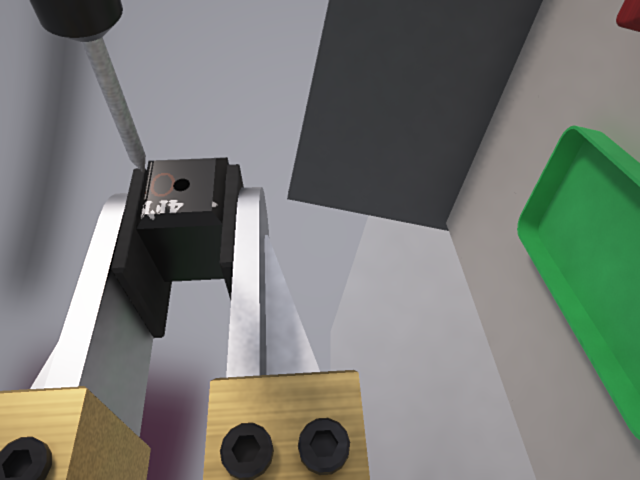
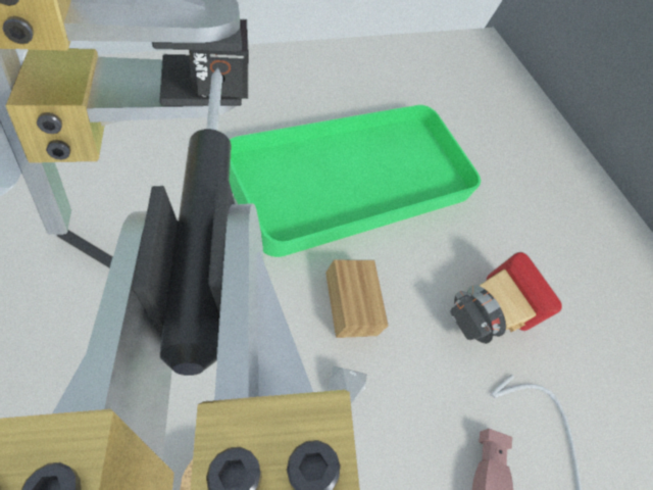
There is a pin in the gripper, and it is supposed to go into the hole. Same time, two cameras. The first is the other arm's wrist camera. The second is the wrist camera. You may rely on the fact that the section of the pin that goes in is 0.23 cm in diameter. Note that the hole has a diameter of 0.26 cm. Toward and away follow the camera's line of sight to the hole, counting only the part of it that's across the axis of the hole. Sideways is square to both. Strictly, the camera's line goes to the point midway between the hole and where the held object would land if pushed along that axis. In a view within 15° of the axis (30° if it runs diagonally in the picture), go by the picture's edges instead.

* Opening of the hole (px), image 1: [181, 184]
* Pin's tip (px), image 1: [143, 171]
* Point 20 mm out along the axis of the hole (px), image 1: [143, 78]
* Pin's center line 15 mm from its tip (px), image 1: [113, 94]
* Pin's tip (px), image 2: [217, 68]
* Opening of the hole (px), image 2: [219, 78]
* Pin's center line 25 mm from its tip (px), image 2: [210, 141]
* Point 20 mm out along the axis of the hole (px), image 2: [218, 129]
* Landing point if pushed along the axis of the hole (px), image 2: [218, 60]
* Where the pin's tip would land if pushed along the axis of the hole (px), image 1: [150, 187]

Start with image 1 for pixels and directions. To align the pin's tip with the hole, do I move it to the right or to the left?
Right

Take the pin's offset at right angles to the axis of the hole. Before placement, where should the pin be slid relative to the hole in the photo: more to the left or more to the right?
It should be slid more to the right.

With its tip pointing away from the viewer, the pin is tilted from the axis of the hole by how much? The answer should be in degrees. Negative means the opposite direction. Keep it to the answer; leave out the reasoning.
4

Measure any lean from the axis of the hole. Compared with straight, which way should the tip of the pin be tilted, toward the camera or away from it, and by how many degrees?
Toward the camera, 4°

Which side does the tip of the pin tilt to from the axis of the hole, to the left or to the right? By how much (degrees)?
2° left

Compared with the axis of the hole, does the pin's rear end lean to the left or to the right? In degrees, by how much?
2° right

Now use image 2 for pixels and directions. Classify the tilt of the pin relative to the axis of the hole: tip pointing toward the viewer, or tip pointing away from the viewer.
Toward

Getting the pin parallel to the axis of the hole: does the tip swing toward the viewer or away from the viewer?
Away
